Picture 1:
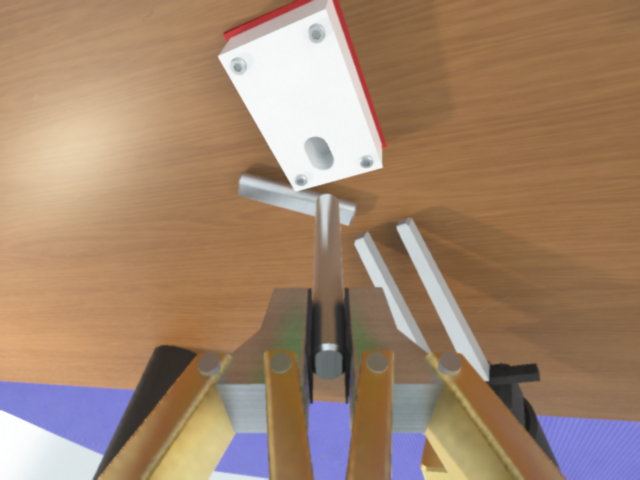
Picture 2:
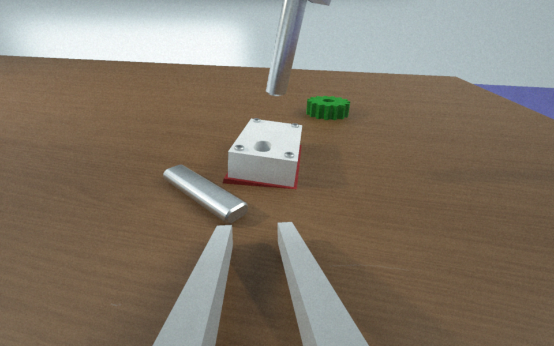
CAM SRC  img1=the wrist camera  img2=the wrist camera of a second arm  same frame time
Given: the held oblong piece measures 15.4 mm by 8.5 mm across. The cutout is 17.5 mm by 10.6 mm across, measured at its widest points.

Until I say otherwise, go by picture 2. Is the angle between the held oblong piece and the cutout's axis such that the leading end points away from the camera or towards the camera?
Towards
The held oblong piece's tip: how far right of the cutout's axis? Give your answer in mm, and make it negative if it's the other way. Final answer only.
5
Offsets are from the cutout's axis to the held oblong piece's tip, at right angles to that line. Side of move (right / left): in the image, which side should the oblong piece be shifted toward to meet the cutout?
Left
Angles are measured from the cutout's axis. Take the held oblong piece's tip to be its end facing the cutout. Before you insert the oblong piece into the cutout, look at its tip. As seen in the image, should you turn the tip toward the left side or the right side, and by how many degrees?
The right side, 7 degrees
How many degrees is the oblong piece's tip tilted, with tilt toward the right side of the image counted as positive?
-7°
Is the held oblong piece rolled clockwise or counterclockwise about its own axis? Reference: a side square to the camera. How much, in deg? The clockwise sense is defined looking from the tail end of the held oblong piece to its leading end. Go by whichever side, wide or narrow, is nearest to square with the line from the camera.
26° clockwise
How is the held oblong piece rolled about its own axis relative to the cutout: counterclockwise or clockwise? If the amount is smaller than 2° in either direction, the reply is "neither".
Clockwise
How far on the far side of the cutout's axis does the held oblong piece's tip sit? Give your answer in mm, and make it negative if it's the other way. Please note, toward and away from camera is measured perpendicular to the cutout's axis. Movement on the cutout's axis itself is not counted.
-4
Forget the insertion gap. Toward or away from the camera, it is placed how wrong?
Too much toward the camera
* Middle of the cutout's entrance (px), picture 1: (319, 154)
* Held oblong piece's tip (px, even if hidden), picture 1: (327, 209)
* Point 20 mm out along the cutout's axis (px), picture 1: (314, 183)
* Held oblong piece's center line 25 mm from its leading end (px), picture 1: (327, 256)
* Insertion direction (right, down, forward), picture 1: [0.09, -0.72, 0.68]
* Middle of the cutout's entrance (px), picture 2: (262, 145)
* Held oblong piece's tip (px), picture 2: (275, 94)
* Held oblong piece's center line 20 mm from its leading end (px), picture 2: (283, 56)
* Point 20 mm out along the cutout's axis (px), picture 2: (265, 115)
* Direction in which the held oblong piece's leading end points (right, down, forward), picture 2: [-0.21, 0.87, 0.45]
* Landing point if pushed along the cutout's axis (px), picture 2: (270, 148)
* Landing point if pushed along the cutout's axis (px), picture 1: (333, 156)
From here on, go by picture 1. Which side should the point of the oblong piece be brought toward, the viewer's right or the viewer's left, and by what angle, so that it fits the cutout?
The viewer's right, 4°
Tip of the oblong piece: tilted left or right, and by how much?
Left by 4°
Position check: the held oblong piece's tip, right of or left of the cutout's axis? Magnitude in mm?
6 mm right
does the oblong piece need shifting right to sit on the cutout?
no
